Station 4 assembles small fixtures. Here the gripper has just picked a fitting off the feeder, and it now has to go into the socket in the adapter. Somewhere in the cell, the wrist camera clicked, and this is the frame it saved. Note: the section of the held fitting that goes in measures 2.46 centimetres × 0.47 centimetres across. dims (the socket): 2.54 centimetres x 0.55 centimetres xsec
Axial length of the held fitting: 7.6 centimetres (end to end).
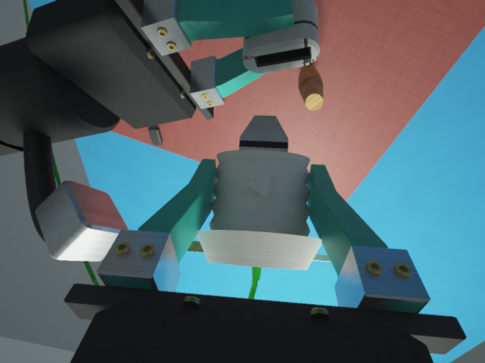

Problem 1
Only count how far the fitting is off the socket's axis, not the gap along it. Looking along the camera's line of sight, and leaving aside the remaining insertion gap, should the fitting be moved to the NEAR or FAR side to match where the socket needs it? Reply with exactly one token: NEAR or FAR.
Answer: NEAR

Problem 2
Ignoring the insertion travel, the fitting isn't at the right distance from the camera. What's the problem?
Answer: It's too far from the camera.

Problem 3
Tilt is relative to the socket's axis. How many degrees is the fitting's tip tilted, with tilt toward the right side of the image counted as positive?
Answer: 2°

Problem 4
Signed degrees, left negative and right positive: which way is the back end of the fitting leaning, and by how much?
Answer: -2°

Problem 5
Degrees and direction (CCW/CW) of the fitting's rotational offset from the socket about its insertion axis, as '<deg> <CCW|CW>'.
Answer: 13 CW

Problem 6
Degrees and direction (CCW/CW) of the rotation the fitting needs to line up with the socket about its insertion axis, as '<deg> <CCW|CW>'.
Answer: 13 CCW

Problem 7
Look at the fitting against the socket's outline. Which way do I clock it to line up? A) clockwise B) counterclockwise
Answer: B

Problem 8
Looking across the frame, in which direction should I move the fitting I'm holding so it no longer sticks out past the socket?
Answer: To the right.

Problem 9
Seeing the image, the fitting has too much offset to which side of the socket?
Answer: The left

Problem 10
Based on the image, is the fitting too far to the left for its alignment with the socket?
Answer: Yes
